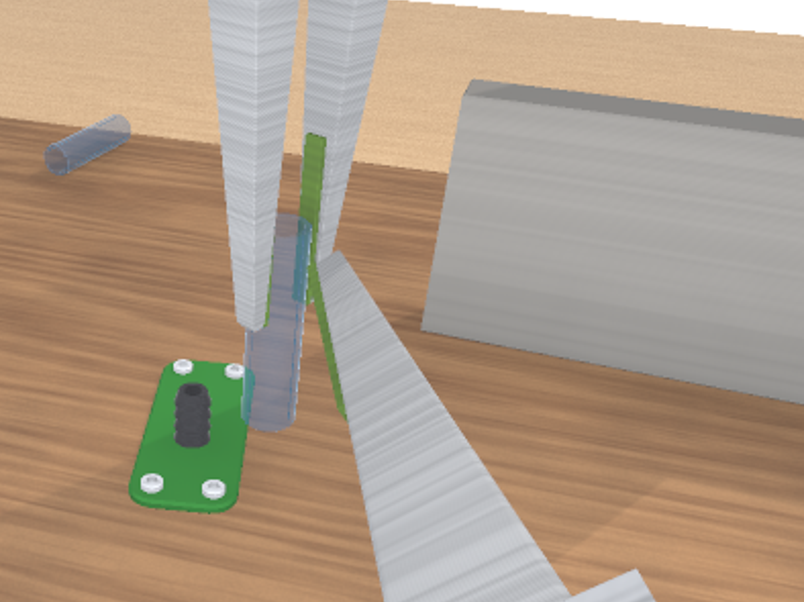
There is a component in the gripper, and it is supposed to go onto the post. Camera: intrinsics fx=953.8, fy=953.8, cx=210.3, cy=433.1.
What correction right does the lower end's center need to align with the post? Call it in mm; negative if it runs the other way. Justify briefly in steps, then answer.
Lower end at (268, 416), post at (193, 390)
Gap along the axis ≈ 1.8 mm
Pushed straight on, it lands at (267, 423)
Its miss has a component of 76.0 px right
Scale that way ≈ 4.35 px/mm
Offset = 76.0 / 4.35 = 17.5 mm
Answer: -17.5
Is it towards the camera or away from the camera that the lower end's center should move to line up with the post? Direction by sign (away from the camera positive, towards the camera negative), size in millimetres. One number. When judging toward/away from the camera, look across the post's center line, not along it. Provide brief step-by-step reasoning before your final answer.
Lower end at (268, 416), post at (193, 390)
Gap along the axis ≈ 1.8 mm
Pushed straight on, it lands at (267, 423)
Its miss has a component of 29.4 px towards the camera
Scale that way ≈ 2.45 px/mm
Offset = 29.4 / 2.45 = 12.0 mm
Answer: 12.0
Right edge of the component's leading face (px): (294, 417)
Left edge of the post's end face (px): (178, 389)
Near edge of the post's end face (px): (192, 398)
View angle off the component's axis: 55 degrees
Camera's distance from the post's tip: 22.4 cm
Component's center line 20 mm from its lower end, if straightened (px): (274, 339)
